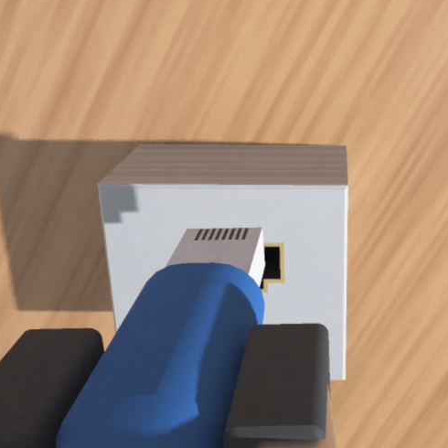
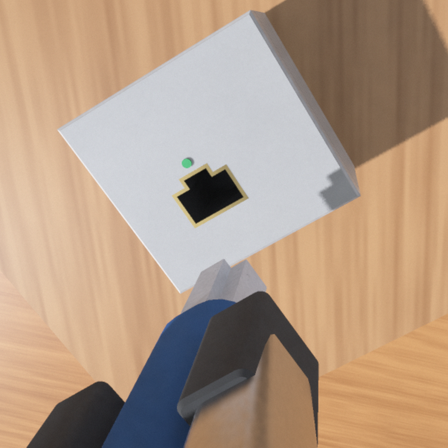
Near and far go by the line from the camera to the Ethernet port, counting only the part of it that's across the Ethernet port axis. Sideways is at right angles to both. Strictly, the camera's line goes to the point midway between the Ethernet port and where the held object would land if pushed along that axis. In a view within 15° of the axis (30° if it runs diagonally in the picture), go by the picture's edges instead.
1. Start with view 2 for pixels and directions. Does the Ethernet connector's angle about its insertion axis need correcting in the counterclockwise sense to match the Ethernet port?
No.

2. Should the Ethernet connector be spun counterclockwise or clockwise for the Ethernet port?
Clockwise

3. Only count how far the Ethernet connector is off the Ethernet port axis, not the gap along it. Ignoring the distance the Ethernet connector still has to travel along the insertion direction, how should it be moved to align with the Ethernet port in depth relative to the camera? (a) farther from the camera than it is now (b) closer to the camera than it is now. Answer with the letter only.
b

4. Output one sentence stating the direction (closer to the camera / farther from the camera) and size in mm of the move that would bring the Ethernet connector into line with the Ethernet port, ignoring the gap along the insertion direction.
Move it 7.0 mm closer to the camera.

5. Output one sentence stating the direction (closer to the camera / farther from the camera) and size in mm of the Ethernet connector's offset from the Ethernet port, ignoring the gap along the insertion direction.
The Ethernet connector is 7.0 mm farther from the camera.

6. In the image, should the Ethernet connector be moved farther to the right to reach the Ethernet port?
No

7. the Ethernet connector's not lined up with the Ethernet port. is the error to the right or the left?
to the right

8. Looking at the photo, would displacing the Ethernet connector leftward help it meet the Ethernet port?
Yes
